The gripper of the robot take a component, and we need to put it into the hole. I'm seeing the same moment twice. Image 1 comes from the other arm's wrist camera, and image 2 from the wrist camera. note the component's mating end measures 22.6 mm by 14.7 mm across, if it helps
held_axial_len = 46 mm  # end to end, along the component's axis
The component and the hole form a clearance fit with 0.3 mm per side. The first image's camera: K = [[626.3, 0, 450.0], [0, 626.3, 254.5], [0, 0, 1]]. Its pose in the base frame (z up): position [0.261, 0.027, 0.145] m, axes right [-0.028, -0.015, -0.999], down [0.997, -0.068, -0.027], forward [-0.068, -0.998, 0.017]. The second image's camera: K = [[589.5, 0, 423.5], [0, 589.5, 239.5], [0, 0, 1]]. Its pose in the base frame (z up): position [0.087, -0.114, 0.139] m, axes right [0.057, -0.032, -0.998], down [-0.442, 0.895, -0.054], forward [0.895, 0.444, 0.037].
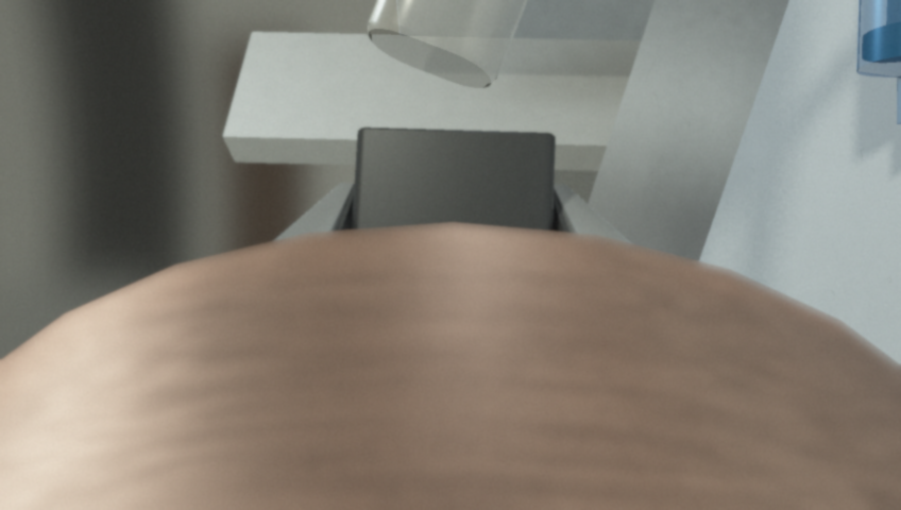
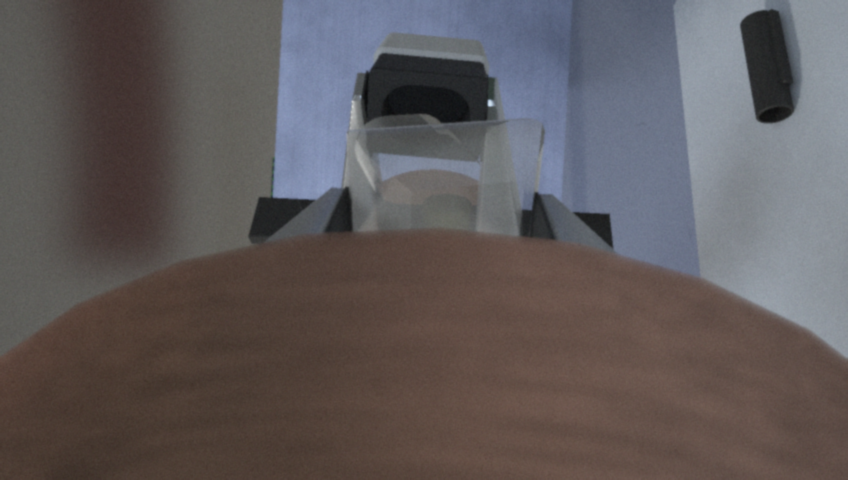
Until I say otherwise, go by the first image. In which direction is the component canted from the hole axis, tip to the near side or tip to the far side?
Far side
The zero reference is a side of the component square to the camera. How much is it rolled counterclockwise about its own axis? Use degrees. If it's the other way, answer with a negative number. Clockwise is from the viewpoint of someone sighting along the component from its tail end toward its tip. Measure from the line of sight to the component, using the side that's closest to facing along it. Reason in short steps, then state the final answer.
Across its tip, its midline runs from x=369, y=36 to x=490, y=83
Square to the camera, that would run from x=368, y=32 to x=489, y=86
So it's rolled about 9° clockwise
Answer: -9
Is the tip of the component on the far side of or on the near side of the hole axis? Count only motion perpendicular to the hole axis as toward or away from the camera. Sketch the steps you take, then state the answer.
The first image: tip at x=429, y=59, hole at x=459, y=147
The second image: tip at x=400, y=144, hole at x=425, y=116
Let g be the gap along the axis, d the offset away from the first image's camera, and s the offset to the right in the first image
s ≈ -5.5 mm
In the first image it looks 13.7 mm out along the axis: 0.97 g - 0.24 d - 0.01 s = 13.7
In the second image it looks 7.2 mm out along the axis: 0.25 g - 0.96 d - 0.14 s = 7.2
Solving: g = 13.3 mm, d = -3.2 mm
Answer: Near side
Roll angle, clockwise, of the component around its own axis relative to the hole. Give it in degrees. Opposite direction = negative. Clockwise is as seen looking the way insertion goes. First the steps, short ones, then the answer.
Across its tip, its midline runs from x=369, y=36 to x=490, y=83
Matched to the hole, that would run from x=370, y=38 to x=490, y=81
So it's rolled about 4° counterclockwise
Answer: -4
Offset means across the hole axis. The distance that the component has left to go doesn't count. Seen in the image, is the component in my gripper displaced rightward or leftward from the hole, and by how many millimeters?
Leftward, 5.5 mm
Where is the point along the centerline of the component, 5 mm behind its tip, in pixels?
x=440, y=31
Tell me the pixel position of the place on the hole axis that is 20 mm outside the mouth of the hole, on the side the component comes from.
x=464, y=30
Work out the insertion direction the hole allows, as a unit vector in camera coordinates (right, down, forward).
[-0.05, 1.00, -0.07]
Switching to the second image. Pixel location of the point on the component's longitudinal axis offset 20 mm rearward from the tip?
x=424, y=173
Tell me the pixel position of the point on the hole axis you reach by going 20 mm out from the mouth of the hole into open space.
x=422, y=138
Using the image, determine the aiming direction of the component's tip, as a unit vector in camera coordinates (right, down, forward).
[-0.28, -0.45, 0.85]
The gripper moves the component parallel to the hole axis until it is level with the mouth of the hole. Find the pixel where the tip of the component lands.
x=404, y=128
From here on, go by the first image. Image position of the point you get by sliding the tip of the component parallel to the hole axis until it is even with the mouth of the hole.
x=425, y=140
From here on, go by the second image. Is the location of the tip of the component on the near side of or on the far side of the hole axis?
Far side
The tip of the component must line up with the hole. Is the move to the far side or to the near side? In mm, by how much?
4.3 mm to the near side
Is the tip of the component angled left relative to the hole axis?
Yes
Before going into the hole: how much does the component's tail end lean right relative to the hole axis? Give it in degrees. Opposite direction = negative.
18
